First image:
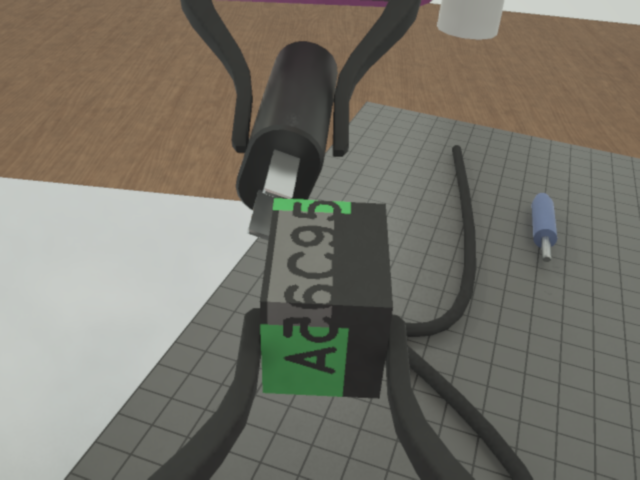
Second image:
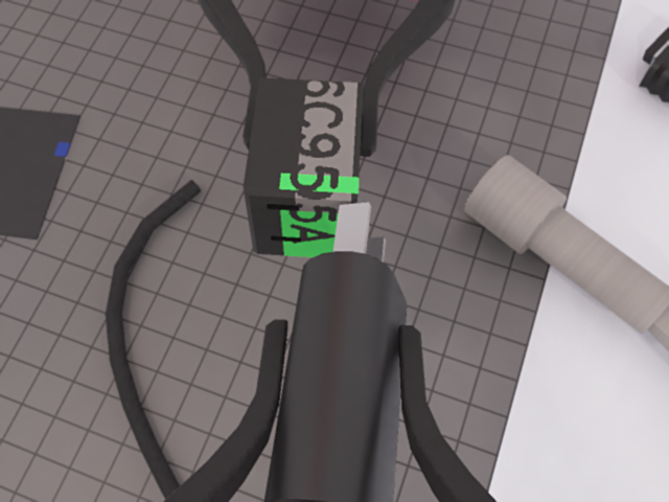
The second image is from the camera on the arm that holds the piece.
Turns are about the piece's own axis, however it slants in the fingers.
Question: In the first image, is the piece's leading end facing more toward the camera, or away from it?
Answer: Toward

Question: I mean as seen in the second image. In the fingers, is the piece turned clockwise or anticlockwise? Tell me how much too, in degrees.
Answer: Anticlockwise, 18 degrees

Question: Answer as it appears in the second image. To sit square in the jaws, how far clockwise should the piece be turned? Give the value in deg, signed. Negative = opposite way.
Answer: 18

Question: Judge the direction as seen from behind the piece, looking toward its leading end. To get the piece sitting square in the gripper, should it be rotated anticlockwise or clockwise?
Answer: Clockwise
